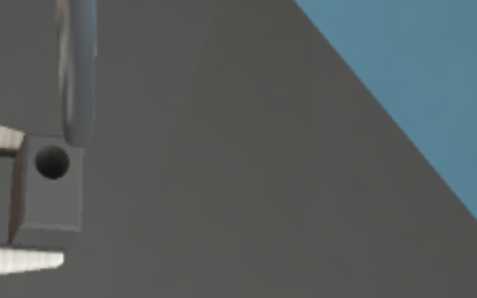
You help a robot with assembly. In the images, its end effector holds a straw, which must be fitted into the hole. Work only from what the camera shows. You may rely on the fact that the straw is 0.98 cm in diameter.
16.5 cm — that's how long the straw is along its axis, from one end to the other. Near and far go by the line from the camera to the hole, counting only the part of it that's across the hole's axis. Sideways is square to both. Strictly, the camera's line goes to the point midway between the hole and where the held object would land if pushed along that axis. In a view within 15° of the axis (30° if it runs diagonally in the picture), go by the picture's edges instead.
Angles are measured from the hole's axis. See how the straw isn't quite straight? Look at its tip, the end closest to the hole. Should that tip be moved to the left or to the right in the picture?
Left

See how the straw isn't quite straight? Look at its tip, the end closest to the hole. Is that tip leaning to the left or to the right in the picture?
Right

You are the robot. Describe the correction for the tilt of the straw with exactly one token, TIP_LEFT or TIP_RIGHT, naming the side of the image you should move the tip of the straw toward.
TIP_LEFT

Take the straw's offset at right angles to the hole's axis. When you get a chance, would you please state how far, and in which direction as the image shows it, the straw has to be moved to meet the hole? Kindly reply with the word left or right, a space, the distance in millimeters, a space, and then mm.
left 3 mm

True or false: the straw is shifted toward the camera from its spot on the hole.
False

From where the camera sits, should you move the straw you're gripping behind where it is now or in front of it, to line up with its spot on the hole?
In front
